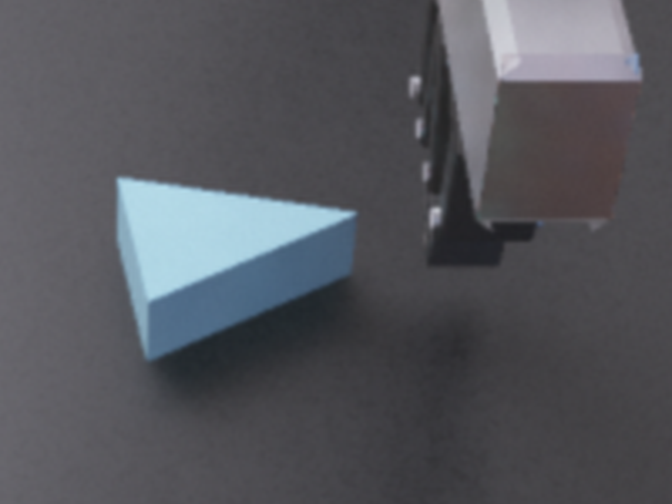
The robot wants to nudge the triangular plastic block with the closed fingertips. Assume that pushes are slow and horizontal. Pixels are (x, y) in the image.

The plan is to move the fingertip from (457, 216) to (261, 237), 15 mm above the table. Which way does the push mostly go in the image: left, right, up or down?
left

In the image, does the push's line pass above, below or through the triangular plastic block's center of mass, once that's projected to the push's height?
Through it

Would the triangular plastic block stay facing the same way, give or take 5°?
Yes.
